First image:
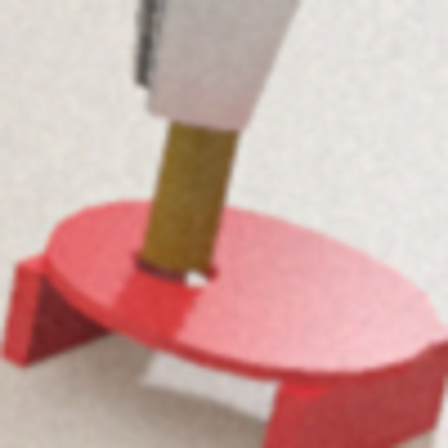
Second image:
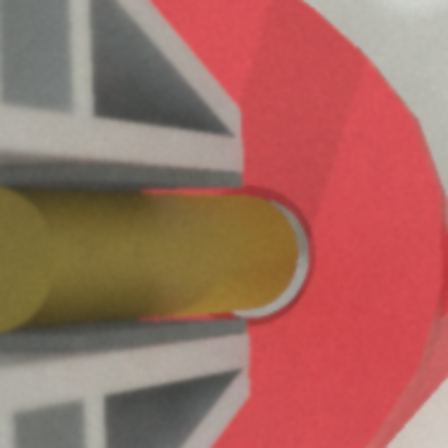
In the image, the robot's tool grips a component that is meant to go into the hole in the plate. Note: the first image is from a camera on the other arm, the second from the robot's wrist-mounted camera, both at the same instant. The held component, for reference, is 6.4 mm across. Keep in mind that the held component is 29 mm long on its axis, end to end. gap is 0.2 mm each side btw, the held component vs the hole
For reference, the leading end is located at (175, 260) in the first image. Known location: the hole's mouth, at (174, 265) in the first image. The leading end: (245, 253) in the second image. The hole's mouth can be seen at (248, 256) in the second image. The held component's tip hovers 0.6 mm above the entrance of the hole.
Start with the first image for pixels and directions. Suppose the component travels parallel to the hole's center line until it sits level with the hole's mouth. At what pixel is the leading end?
(174, 265)
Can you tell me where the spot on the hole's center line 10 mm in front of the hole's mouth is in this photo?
(195, 164)
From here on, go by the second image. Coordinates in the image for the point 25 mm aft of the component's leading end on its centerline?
(29, 258)
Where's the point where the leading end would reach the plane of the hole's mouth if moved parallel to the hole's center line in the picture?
(248, 254)
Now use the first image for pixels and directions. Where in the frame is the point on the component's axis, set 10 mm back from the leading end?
(198, 155)
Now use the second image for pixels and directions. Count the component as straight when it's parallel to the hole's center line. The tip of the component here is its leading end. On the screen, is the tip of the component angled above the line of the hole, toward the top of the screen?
Yes
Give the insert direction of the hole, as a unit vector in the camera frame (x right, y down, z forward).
[0.26, 0.05, 0.96]
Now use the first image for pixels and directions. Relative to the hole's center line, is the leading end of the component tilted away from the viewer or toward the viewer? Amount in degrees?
Toward, 7 degrees
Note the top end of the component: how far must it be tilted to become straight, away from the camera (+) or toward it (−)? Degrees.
-7°
